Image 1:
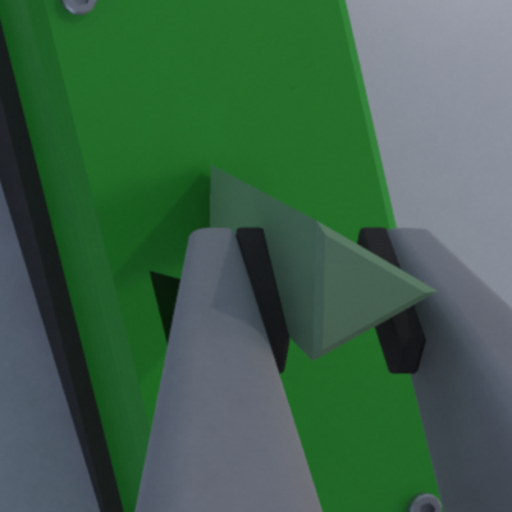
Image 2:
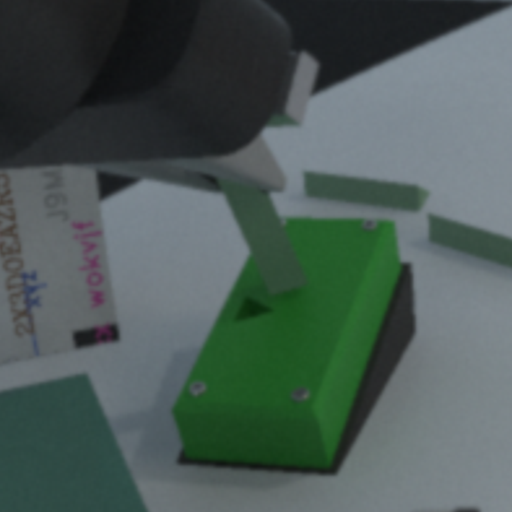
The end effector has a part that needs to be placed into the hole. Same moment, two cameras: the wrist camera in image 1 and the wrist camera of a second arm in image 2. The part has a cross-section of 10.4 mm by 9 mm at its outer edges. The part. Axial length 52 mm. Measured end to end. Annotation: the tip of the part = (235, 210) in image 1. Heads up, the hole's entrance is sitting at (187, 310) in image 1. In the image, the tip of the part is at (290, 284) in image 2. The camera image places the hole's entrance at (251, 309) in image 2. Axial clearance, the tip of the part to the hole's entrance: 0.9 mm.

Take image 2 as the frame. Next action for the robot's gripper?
Tilt the part's tail end 11° to the right and 5° nearer to the camera, pivoting on its tip. Turn it 14° anticlockwise, as seen from its tail end. Shift the part 11.3 mm to the left and 5.4 mm nearer to the camera. Then slide it straight in.
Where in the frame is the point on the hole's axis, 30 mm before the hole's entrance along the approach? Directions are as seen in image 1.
(295, 355)
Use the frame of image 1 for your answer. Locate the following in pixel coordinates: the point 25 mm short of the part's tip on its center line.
(281, 241)
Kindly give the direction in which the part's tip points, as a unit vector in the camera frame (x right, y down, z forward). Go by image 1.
[0.00, -0.10, 0.99]
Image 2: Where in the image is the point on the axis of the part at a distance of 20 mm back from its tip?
(262, 222)
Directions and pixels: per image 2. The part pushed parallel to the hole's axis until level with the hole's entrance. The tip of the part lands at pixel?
(291, 287)
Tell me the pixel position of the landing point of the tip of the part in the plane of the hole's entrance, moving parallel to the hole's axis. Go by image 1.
(233, 209)
